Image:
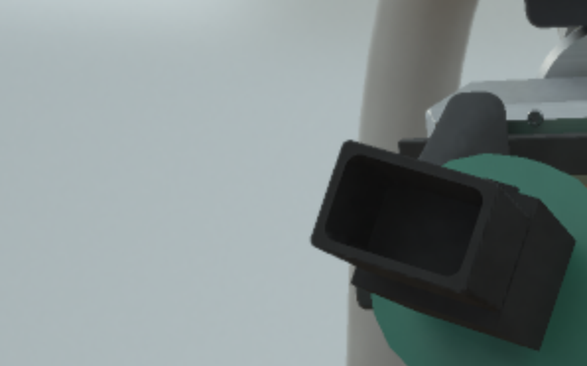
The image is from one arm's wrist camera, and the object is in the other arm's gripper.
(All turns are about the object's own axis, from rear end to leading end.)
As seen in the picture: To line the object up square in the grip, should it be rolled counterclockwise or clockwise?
counterclockwise
